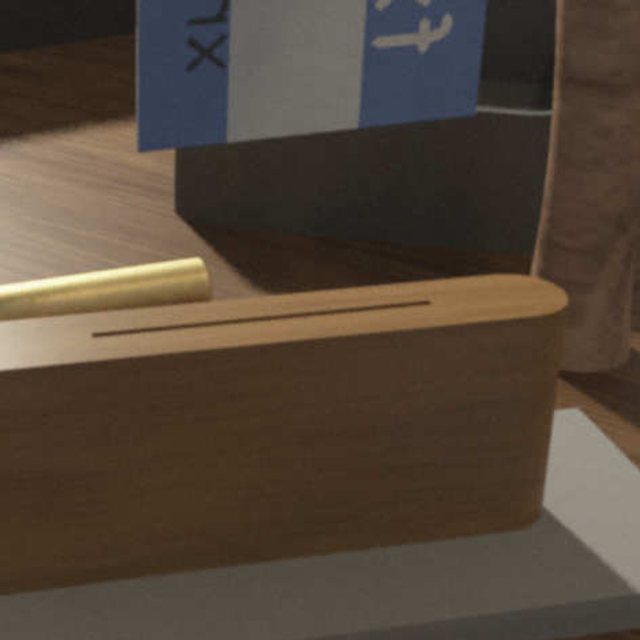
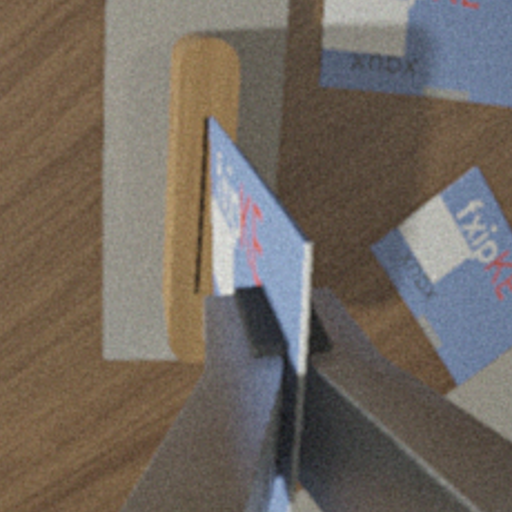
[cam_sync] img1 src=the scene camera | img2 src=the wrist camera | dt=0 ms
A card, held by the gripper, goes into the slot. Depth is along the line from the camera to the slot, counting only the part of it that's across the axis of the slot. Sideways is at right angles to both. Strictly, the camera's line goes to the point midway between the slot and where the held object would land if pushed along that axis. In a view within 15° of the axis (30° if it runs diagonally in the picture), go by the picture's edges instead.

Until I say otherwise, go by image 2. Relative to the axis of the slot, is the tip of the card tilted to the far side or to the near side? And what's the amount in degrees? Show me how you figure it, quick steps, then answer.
If it were straight, the card would be seen about 20° from end-on
It's seen about 21° from end-on
Its rear end leans 21 - 20 = 1° to the far side, so its tip points to the near side
=> Near side, 1 deg
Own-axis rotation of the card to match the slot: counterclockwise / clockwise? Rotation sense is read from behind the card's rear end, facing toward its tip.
Clockwise
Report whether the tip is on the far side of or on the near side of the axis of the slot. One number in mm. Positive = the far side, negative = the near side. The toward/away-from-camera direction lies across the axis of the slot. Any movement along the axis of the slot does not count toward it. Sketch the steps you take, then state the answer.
Image 2: tip at (214, 222), slot at (201, 209)
Image 1: tip at (310, 133), slot at (264, 318)
Let g be the gap along the axis, d the offset away from image 2's camera, and s the offset to the right in image 2
s ≈ 2.1 mm
In image 2 it looks 4.1 mm out along the axis: 0.32 g + 0.95 d - 0.02 s = 4.1
In image 1 it looks 27.7 mm out along the axis: 0.91 g - 0.26 d - 0.32 s = 27.7
Solving: g = 29.6 mm, d = -5.6 mm
=> -5.6
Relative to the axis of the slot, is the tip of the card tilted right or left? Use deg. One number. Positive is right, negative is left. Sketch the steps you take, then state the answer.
Tip at (214, 222)
50 mm back along its center line: (251, 311)
If it were straight, that would be at (247, 311)
The difference has a component of 4.0 px right
At about 5.48 px/mm, that's 4.0 / 5.48 = 0.7 mm
Its rear end leans asin(0.7 / 50) = 1° that way, so its tip points left
=> -1
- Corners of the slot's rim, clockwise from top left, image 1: (95, 332), (424, 300), (428, 304), (97, 337)
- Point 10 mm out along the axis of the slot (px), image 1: (266, 259)
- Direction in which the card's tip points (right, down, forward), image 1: [0.00, 0.88, 0.47]
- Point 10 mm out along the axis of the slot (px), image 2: (205, 219)
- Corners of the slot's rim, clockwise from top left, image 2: (203, 119), (209, 119), (199, 291), (194, 291)
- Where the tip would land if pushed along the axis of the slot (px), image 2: (202, 189)
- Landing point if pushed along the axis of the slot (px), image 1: (301, 314)
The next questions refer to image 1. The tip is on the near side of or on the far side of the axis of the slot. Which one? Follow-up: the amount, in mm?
Far side, 2.1 mm
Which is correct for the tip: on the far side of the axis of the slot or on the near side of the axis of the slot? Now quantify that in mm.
Far side, 2.1 mm
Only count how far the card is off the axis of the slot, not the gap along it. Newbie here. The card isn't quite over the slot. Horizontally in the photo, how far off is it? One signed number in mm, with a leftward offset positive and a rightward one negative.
-5.7 mm
